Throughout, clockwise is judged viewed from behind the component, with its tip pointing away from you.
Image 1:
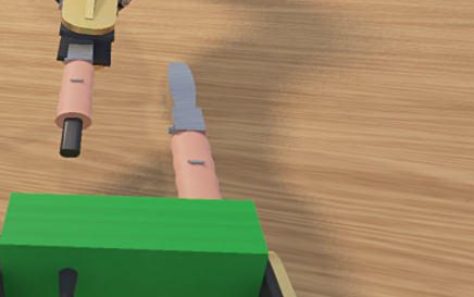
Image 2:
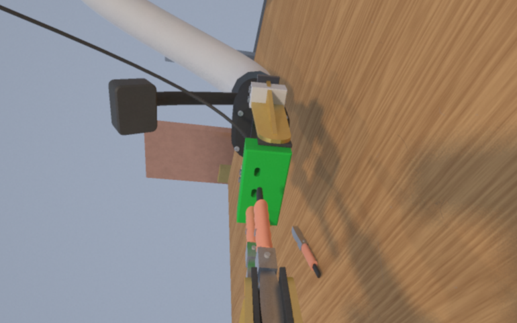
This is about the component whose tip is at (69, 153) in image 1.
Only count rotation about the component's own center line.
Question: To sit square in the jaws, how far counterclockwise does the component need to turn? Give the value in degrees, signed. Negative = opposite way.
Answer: 6
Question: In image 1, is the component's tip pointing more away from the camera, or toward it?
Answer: Toward
